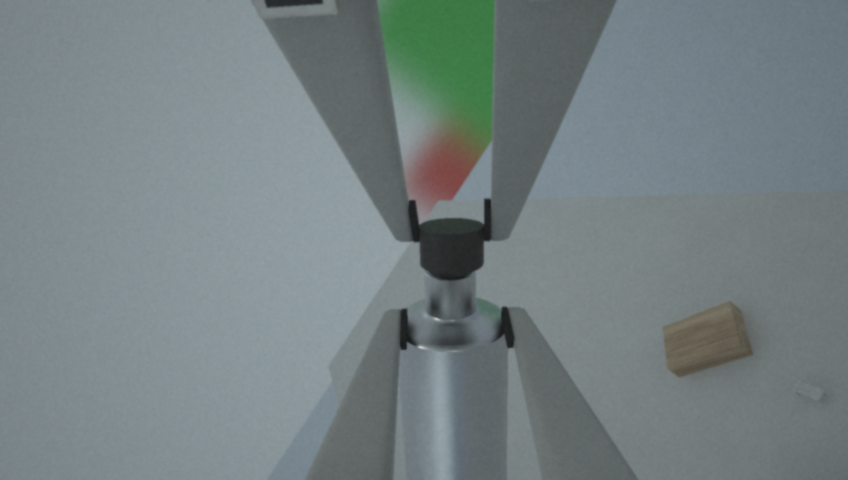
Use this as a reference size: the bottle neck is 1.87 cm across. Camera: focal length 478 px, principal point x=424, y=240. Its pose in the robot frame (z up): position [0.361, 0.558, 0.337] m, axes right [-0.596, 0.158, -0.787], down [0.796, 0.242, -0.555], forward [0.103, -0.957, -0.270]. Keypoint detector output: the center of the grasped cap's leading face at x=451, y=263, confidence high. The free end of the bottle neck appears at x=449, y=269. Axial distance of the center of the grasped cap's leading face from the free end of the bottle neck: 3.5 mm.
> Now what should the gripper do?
Tilt the grasped cap's tail end 3° towards the camera, pivoting on its leading end. Shift the grasped cap 0.8 mm left and 3.9 mm away from the camera. Then push it straight on.
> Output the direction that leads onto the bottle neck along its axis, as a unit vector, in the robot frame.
[0.76, -0.08, -0.65]
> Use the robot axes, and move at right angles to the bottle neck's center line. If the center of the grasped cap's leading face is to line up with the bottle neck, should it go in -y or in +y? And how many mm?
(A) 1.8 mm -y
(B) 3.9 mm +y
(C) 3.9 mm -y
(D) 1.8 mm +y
C
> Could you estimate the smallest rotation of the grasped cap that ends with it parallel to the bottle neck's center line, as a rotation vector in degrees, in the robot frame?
[-2, 1, -2]
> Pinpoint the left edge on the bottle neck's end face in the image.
x=423, y=269
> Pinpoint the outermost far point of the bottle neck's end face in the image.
x=449, y=259
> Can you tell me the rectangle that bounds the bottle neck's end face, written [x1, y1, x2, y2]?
[423, 259, 475, 279]
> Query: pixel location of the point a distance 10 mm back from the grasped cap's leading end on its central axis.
x=451, y=236
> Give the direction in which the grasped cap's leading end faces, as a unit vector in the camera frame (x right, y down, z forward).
[0.03, 0.96, 0.28]
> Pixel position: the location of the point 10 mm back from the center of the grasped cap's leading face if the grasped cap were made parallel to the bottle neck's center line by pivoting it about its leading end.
x=450, y=236
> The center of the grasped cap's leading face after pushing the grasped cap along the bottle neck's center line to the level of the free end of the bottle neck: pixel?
x=452, y=273
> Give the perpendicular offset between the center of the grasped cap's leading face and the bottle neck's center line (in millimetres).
4.0 mm
